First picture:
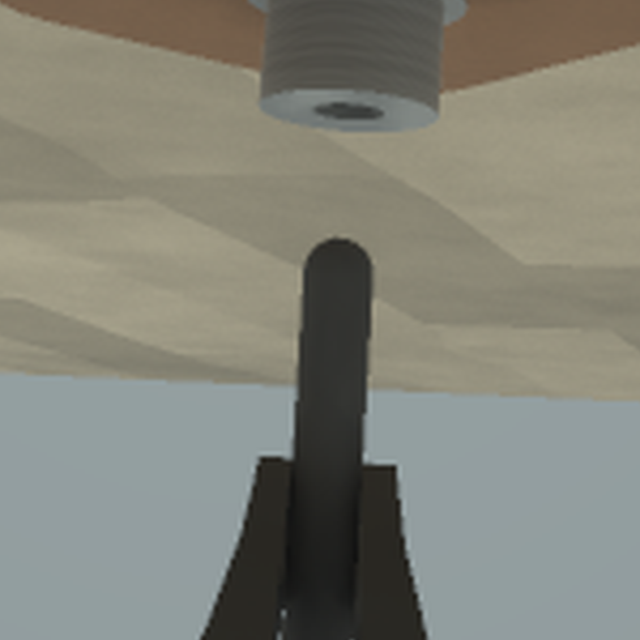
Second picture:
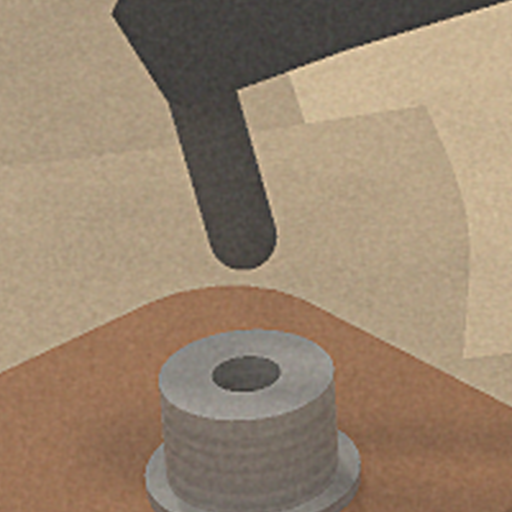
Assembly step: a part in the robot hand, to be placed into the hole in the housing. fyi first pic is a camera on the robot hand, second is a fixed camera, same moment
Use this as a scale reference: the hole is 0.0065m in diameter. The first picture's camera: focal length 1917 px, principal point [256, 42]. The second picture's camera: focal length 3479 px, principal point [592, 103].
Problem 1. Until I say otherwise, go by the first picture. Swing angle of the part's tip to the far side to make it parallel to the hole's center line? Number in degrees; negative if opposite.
11
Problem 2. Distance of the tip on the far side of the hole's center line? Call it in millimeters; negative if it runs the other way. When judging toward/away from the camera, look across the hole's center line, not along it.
-1.2
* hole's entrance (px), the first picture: [348, 111]
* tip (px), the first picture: [340, 238]
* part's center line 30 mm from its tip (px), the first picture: [320, 583]
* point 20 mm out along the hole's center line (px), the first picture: [333, 333]
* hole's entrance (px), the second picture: [246, 373]
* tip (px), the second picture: [251, 265]
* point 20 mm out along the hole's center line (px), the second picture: [232, 185]
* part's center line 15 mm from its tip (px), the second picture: [209, 121]
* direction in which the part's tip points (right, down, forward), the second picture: [0.21, 0.88, 0.42]
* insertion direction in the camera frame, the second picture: [0.02, 0.89, 0.45]
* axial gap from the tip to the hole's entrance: 11.8 mm
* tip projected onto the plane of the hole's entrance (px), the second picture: [259, 375]
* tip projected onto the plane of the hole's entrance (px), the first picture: [349, 108]
